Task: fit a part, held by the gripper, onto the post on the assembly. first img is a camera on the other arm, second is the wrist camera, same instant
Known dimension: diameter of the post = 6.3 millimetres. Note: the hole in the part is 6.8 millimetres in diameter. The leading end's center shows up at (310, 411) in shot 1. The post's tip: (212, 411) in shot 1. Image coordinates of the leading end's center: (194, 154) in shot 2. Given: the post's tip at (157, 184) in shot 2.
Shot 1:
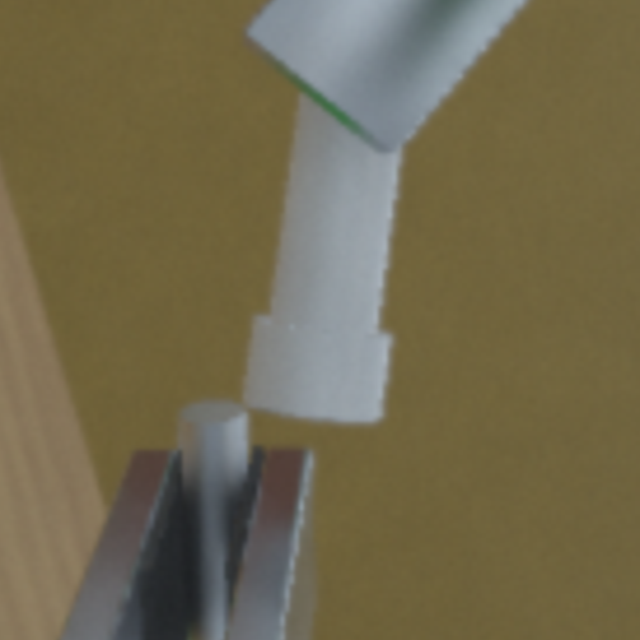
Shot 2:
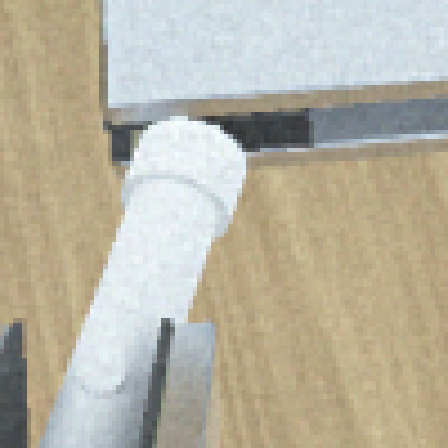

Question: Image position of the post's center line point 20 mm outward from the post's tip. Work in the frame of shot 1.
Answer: (206, 211)
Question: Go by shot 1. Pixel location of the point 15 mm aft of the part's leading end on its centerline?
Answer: (332, 252)
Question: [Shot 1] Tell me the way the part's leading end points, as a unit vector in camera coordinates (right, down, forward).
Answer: [-0.13, 0.99, -0.08]
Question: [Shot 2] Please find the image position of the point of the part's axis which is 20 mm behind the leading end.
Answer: (144, 295)
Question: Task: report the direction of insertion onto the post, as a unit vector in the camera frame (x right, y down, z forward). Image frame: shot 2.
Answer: [-0.04, -0.79, 0.61]
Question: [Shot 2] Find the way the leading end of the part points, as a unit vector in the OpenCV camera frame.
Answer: [0.22, -0.68, 0.70]
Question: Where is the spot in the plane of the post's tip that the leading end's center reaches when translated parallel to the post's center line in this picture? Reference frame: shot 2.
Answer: (194, 140)
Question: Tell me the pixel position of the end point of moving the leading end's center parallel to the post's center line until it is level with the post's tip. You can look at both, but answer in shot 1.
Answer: (311, 430)
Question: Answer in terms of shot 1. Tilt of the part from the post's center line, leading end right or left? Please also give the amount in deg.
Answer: 9° left
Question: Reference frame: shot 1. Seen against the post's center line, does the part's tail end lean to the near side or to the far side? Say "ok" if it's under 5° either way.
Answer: far side
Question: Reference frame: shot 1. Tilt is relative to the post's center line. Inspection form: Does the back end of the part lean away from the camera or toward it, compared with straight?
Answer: The back end leans 14° away from the camera.
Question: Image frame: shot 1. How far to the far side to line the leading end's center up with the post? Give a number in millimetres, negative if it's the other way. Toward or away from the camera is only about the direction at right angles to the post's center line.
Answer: 6.3
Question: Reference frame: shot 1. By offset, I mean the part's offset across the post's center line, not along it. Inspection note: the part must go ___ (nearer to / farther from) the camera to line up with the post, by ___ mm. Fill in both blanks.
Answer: Farther from, 6.3 mm
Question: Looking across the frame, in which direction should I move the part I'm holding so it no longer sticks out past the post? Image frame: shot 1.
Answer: To the left.
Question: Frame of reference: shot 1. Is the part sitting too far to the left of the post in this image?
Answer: No
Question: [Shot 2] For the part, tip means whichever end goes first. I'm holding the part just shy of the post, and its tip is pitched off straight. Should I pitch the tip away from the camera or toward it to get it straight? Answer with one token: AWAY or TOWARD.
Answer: TOWARD
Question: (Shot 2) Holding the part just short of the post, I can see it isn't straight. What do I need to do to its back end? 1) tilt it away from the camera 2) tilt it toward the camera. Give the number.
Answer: 1
